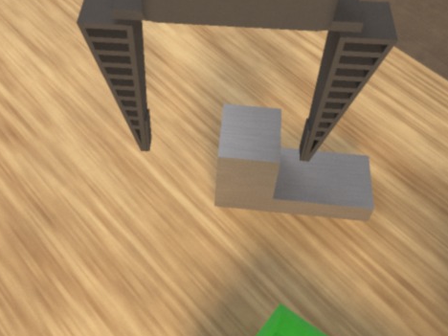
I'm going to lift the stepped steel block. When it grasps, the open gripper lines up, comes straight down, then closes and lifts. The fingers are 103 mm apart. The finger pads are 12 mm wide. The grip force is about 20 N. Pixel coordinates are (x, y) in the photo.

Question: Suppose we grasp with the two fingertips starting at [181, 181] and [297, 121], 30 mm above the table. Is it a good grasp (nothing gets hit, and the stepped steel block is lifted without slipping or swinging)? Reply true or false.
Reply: false
